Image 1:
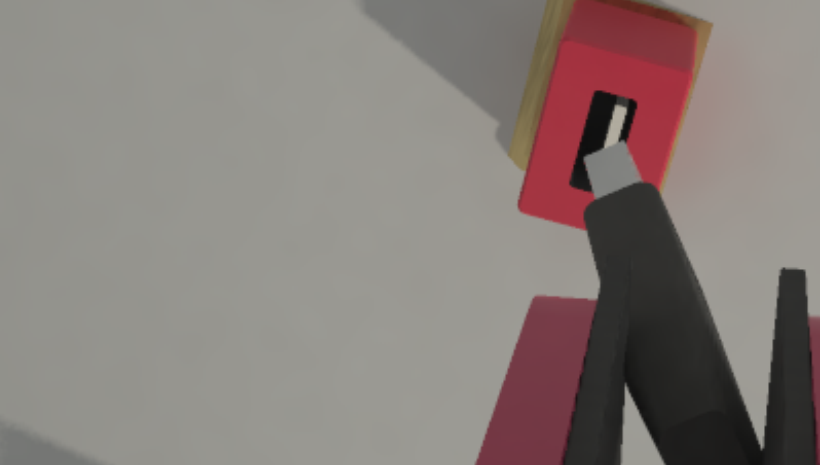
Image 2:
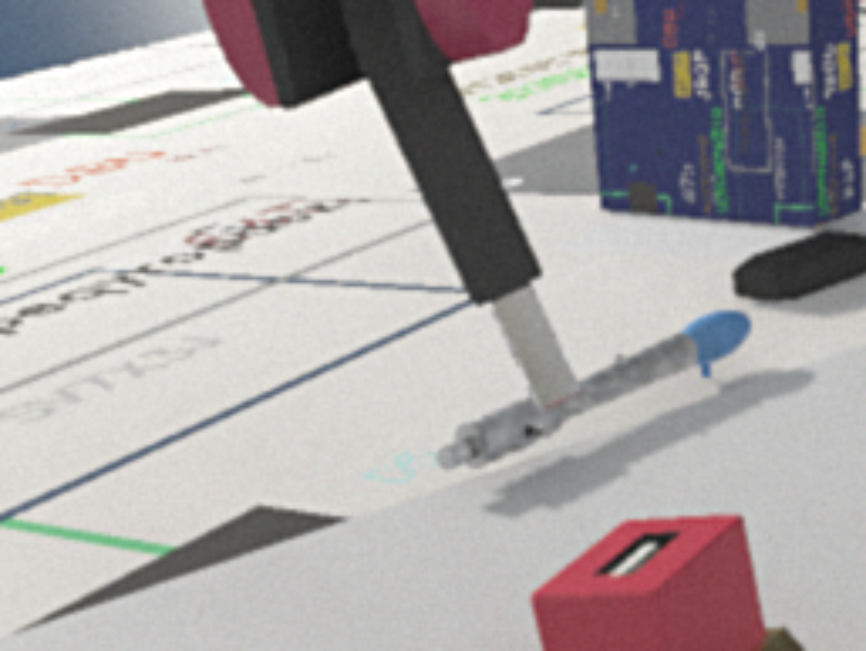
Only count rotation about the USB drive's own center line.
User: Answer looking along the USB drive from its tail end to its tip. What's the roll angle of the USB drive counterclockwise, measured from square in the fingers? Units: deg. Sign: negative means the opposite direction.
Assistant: 24
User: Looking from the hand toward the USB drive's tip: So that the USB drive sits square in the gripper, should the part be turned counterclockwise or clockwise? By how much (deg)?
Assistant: clockwise, 24°
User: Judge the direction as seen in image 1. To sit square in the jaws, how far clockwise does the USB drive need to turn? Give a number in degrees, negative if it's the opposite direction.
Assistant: 24
